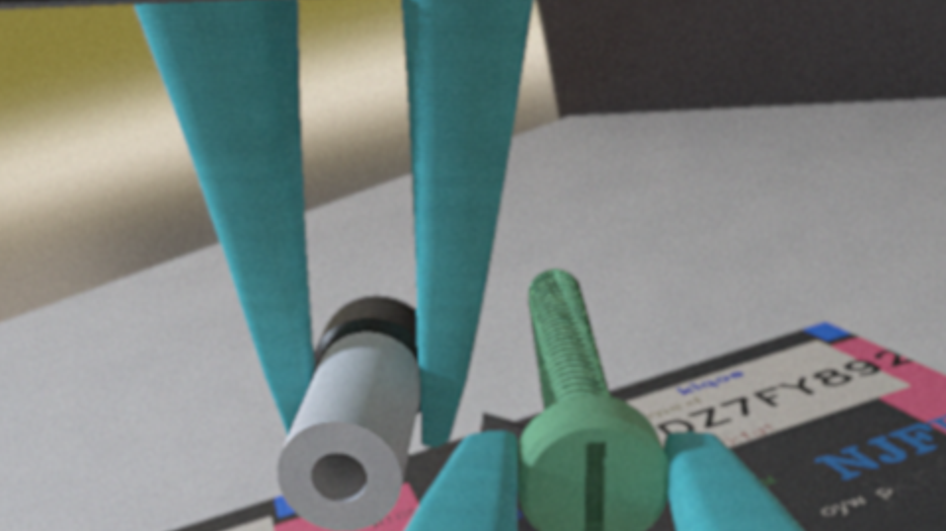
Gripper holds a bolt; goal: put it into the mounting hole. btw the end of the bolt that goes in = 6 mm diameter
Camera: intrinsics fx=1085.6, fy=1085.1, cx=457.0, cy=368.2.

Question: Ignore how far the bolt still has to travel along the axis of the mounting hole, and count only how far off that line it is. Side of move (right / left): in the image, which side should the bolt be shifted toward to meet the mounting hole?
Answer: Left
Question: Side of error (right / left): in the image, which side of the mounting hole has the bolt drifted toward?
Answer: Right
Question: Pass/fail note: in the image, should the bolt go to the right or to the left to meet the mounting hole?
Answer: To the left
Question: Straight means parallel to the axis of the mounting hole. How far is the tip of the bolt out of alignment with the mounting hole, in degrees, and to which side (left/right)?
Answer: 3 degrees, left
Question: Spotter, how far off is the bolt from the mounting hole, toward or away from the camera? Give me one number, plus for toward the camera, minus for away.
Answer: +28 mm
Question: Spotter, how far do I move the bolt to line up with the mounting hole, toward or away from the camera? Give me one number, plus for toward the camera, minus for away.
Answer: -28 mm
